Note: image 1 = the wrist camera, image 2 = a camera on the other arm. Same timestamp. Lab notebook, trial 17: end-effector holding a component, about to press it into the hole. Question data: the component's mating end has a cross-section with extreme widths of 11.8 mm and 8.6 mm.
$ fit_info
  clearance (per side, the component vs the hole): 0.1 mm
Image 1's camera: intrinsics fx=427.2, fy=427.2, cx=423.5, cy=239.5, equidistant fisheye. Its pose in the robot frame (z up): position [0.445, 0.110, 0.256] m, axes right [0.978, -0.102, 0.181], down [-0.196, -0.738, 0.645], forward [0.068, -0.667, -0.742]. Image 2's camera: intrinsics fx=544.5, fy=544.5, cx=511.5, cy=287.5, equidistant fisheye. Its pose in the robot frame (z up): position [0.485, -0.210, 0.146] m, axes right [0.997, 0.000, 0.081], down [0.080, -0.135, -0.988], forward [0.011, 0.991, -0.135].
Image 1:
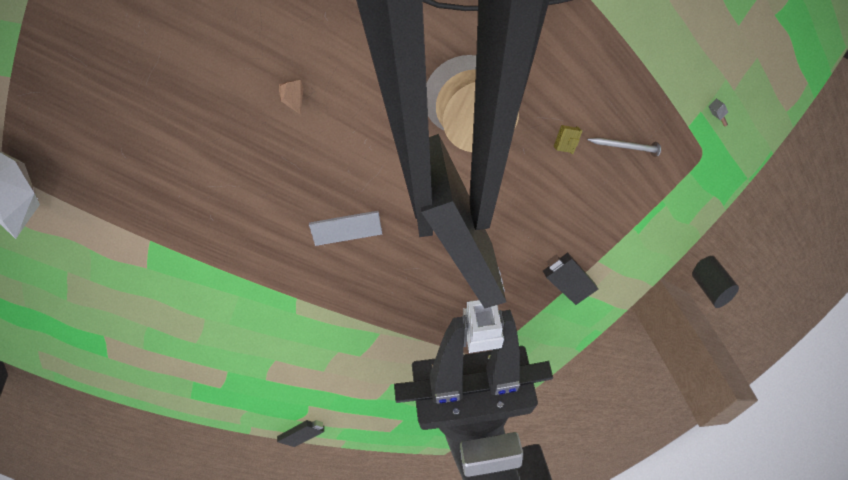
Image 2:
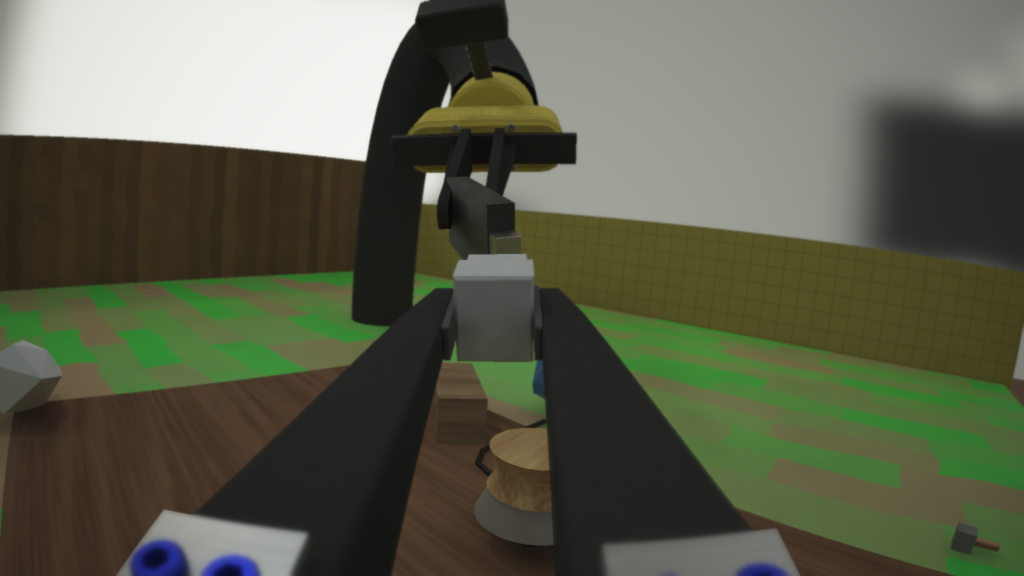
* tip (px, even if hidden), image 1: x=493, y=283
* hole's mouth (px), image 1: x=484, y=314
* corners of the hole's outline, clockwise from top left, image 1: x=474, y=305, x=490, y=303, x=495, y=323, x=478, y=326
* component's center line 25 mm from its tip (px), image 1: x=478, y=256
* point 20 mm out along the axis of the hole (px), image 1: x=487, y=296
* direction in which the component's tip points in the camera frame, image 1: [0.37, 0.52, 0.77]
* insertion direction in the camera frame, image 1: [0.06, 0.59, 0.80]
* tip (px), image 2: x=509, y=254
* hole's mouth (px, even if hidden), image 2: x=498, y=286
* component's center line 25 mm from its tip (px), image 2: x=489, y=236
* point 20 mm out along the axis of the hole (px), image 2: x=500, y=264
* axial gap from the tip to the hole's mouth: 31 mm
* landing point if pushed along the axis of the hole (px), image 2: x=506, y=286
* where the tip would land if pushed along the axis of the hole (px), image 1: x=488, y=314

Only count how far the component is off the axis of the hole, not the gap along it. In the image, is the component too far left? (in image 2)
No

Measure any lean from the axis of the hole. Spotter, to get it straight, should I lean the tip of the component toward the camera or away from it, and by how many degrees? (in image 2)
Away from the camera, 2°

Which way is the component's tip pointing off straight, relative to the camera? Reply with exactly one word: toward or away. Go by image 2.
toward

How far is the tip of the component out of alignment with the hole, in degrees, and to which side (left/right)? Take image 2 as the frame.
18 degrees, right

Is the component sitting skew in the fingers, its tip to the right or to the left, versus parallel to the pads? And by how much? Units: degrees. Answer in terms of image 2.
right, 18°

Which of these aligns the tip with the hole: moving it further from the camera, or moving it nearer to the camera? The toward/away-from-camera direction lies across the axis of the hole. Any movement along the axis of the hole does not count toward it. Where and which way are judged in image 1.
nearer

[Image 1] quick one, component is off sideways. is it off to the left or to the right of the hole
to the right

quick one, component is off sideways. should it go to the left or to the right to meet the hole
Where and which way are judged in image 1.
to the left
